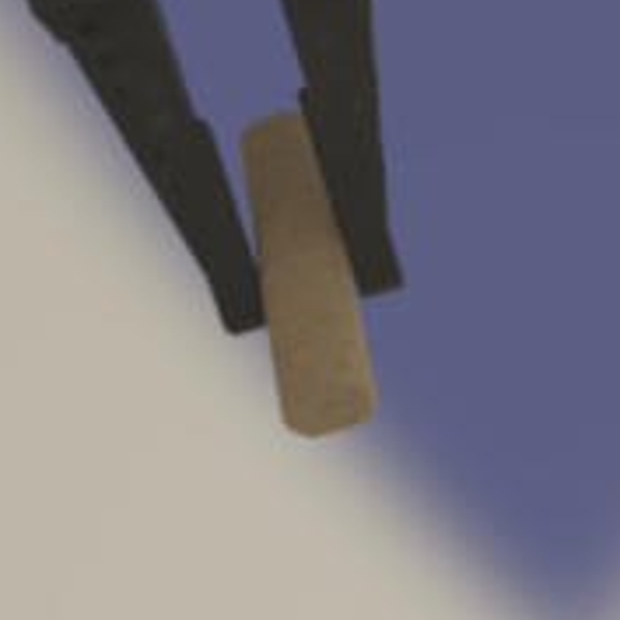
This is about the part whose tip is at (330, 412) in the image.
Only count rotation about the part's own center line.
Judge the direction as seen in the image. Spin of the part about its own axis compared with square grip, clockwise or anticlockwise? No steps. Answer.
Anticlockwise
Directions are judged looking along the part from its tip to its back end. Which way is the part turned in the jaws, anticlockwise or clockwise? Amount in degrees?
4.1° anticlockwise
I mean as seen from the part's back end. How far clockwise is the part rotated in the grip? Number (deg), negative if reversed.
+4.1
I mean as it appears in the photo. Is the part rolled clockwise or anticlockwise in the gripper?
Anticlockwise
